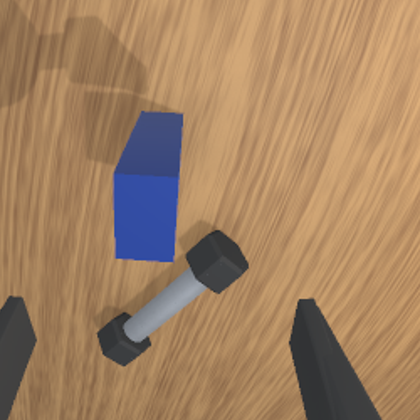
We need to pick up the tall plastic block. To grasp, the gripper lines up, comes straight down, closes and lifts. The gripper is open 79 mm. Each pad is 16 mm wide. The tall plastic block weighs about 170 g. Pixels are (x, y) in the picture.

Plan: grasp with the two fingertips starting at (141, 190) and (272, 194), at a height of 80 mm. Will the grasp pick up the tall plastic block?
No
